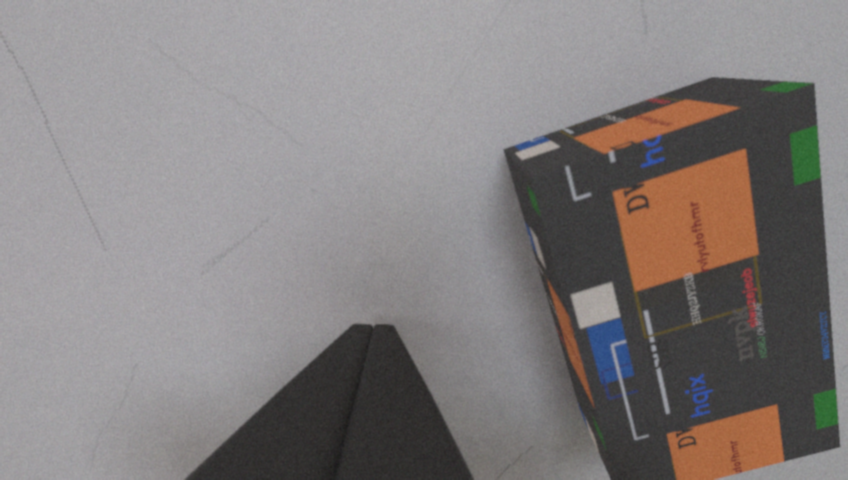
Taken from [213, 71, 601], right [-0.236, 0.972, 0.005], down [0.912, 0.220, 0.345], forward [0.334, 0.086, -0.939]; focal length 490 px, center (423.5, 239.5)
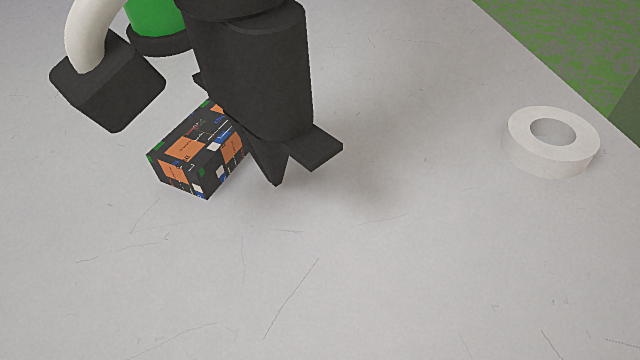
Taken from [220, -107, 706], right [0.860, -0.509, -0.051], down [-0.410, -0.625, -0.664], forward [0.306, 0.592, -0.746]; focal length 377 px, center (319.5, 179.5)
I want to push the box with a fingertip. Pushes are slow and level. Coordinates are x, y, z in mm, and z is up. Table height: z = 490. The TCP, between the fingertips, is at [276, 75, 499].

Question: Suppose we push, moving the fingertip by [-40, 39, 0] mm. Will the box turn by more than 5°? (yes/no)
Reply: yes

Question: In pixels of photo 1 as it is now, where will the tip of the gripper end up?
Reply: [583, 216]

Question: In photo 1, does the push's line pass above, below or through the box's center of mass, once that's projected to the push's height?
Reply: Above it

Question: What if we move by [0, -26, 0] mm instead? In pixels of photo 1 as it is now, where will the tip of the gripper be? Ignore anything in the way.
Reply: [264, 311]
